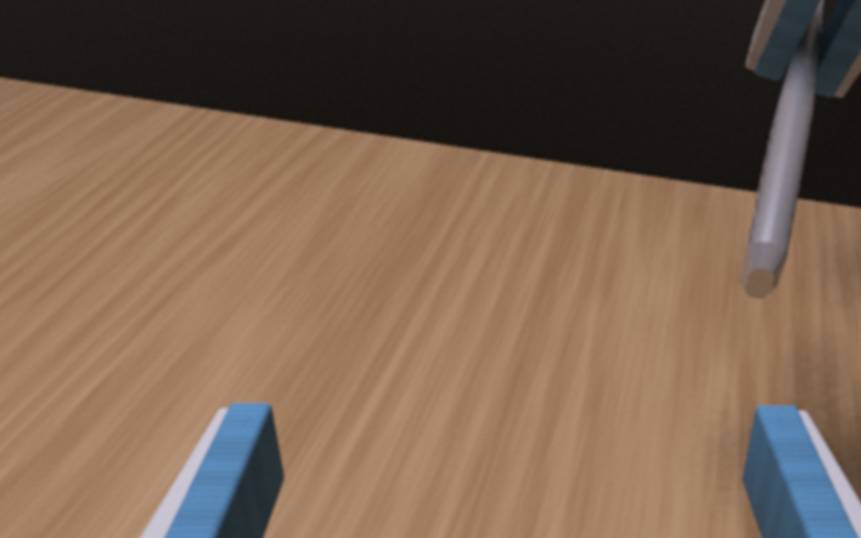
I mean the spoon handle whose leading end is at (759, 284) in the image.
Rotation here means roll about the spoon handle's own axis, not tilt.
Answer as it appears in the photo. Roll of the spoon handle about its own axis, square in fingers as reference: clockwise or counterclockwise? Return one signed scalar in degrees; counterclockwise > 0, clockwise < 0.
10
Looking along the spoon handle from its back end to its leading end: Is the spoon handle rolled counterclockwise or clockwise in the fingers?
Clockwise
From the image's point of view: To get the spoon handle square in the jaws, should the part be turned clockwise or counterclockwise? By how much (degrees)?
Clockwise, 10 degrees
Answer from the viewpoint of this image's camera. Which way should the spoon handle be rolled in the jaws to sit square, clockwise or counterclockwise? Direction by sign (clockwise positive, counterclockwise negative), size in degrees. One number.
10
